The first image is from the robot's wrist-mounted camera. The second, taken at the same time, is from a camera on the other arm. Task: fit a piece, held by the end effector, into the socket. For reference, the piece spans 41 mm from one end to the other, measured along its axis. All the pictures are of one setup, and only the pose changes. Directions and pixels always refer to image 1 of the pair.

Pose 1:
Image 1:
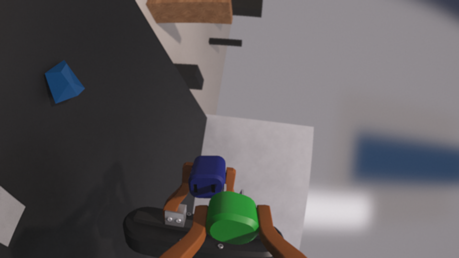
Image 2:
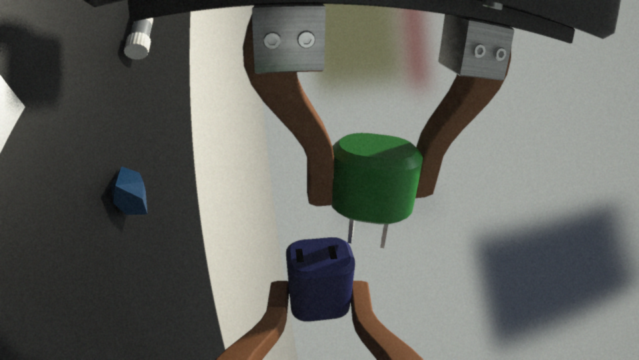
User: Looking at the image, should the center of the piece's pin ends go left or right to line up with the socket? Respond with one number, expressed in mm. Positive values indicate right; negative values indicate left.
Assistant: -19.8

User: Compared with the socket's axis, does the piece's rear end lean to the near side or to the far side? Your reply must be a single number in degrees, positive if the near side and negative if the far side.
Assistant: 0

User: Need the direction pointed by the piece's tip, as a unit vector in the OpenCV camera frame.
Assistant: [0.01, -0.36, 0.93]

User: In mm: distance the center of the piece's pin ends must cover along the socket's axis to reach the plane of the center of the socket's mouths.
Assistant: 3.0 mm

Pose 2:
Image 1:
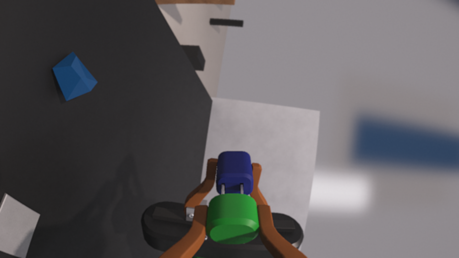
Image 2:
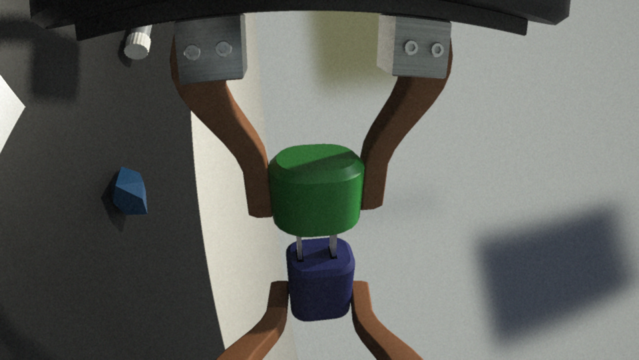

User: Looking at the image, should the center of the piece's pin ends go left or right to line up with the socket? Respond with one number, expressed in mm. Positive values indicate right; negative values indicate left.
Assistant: 0.0

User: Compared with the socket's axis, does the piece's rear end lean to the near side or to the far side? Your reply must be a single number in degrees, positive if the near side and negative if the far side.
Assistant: 0

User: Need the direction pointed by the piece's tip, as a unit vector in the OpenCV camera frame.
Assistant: [0.01, -0.44, 0.90]

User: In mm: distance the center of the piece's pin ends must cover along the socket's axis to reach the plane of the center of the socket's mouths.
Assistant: 0.5 mm

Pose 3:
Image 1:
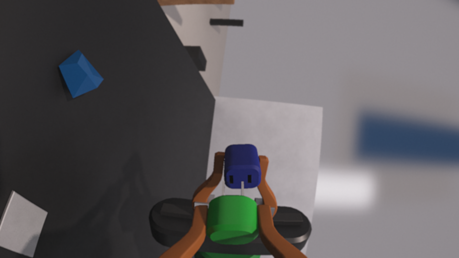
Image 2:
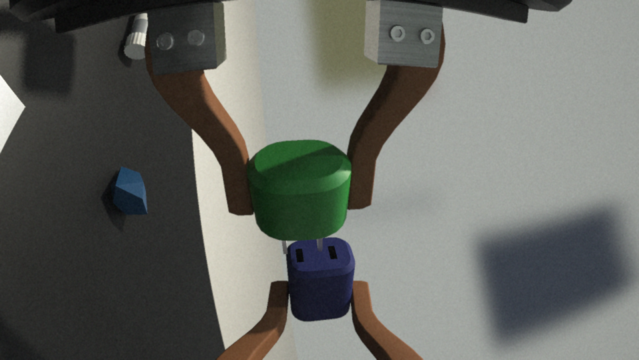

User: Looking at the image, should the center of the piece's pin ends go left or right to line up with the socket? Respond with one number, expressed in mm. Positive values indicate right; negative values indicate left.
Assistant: 5.2

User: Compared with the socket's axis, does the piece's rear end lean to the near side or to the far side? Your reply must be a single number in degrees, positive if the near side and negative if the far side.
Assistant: -10

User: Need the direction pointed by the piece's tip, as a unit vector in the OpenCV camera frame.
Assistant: [0.02, -0.59, 0.80]

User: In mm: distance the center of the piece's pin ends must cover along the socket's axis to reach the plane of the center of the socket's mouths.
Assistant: 4.6 mm

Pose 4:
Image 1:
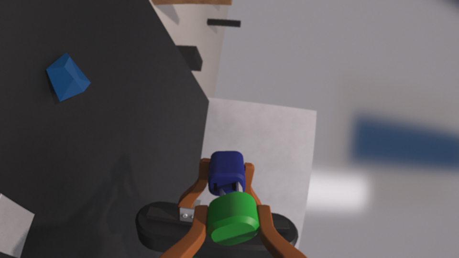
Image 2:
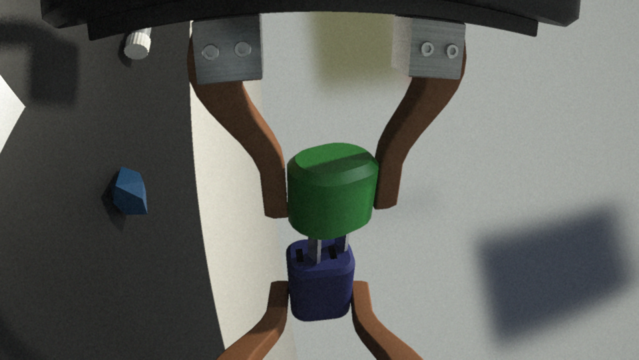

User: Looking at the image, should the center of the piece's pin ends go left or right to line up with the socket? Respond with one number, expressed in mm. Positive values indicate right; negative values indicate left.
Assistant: -4.4

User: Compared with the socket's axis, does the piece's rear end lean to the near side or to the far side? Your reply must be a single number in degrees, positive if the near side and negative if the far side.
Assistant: 0

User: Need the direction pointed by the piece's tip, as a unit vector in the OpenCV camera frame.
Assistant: [-0.03, -0.44, 0.90]

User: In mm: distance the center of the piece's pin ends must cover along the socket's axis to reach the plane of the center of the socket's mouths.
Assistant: 0.3 mm

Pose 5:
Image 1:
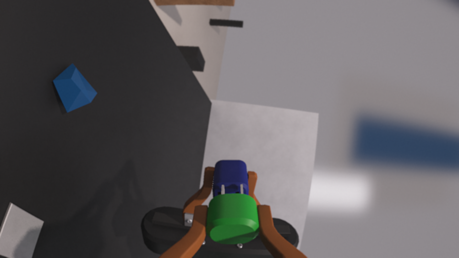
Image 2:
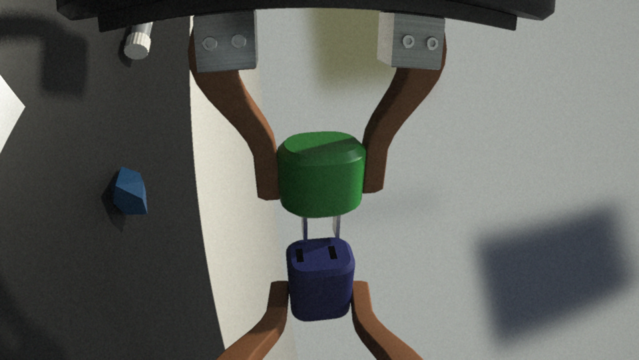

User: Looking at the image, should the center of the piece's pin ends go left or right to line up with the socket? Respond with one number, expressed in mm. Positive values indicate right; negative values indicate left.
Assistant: -2.8

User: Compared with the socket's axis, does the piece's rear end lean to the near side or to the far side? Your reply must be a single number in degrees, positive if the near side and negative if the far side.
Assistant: 0

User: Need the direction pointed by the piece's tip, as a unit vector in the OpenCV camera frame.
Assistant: [0.01, -0.44, 0.90]

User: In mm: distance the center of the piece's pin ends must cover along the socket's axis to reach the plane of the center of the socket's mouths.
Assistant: 1.4 mm

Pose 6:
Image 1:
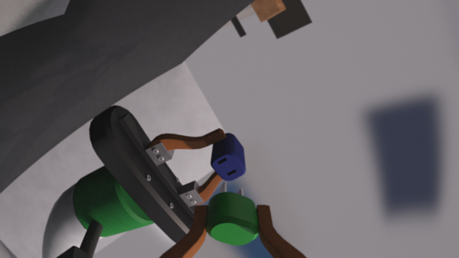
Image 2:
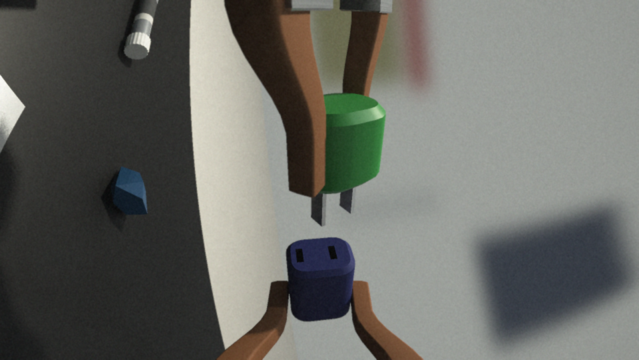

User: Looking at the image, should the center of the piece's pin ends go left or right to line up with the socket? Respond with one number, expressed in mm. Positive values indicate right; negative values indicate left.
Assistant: -3.5

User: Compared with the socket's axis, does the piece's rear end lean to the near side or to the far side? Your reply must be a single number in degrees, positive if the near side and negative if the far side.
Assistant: 0

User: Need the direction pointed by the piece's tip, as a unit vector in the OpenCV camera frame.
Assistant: [-0.01, -0.45, 0.89]

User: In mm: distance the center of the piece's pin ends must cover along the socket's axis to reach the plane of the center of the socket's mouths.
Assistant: 17.6 mm
